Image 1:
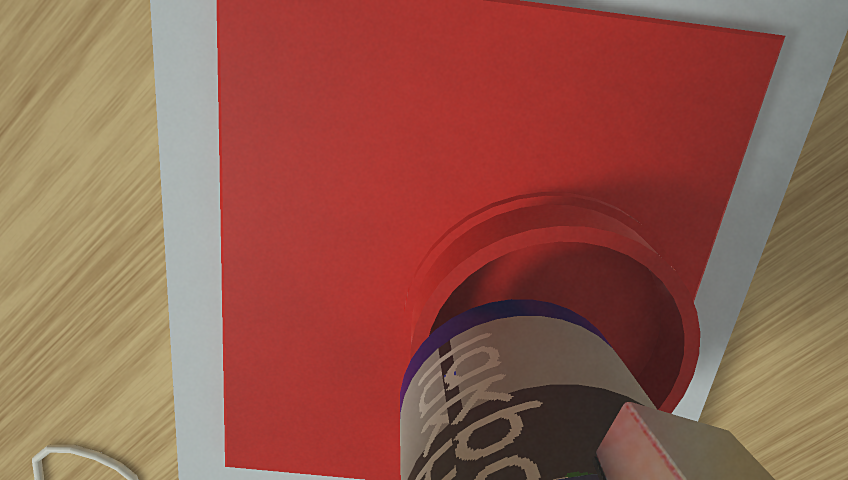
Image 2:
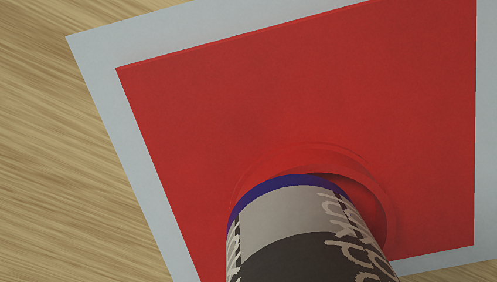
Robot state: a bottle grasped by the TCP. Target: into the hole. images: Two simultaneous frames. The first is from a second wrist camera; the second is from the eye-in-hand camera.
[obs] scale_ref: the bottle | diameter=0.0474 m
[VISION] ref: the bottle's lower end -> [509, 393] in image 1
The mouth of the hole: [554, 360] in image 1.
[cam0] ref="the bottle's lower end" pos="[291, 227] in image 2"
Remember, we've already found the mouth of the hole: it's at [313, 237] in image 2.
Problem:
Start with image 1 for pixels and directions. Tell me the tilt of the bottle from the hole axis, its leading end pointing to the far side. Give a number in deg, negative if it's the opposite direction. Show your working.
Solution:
If it were straight, the bottle would be seen about 38° from end-on
It's seen about 37° from end-on
Its rear end leans 38 - 37 = 1° to the near side, so its leading end points to the far side
Final answer: 1

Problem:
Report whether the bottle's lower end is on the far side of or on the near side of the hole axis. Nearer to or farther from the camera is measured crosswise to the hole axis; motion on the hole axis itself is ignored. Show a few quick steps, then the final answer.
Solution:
Image 1: leading end at [509, 393], hole at [554, 360]
Image 2: leading end at [291, 227], hole at [313, 237]
Let g be the gap along the axis, d the offset away from image 1's camera, and s the offset to the right in image 1
s ≈ -11.3 mm
In image 1 it looks 3.6 mm out along the axis: 0.59 g + 0.8 d + 0.06 s = 3.6
In image 2 it looks -6.9 mm across the axis (right is positive): -0.93 d + 0.37 s = -6.9
Solving: g = 3.3 mm, d = 2.9 mm
Final answer: Far side

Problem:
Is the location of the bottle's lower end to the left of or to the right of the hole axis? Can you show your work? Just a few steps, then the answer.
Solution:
Leading end at [509, 393], hole at [554, 360]
Gap along the axis ≈ 3.2 mm
Pushed straight in, it lands at [507, 384]
Its miss has a component of 51.9 px left
Scale that way ≈ 4.59 px/mm
Offset = 51.9 / 4.59 = 11.3 mm
Final answer: Left

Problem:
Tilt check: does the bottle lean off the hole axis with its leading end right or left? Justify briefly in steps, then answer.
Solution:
Leading end at [509, 393]
20 mm back along its center line: [531, 460]
If it were straight, that would be at [524, 463]
The difference has a component of 6.7 px right
At about 5.5 px/mm, that's 6.7 / 5.5 = 1.2 mm
Its rear end leans asin(1.2 / 20) = 3° that way, so its leading end points left
Final answer: Left
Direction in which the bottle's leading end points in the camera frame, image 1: [-0.05, -0.34, 0.94]
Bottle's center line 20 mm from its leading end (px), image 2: [302, 269]
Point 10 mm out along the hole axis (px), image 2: [319, 255]
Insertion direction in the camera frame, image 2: [0.00, -0.37, 0.93]
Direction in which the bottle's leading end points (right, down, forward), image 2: [-0.05, -0.41, 0.91]
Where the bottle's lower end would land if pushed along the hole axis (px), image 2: [290, 222]

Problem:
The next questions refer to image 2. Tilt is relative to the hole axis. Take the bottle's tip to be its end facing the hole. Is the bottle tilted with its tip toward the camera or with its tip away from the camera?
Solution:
It's tilted 3° with its tip toward the camera.

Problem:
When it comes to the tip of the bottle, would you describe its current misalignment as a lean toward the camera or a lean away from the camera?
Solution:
Toward
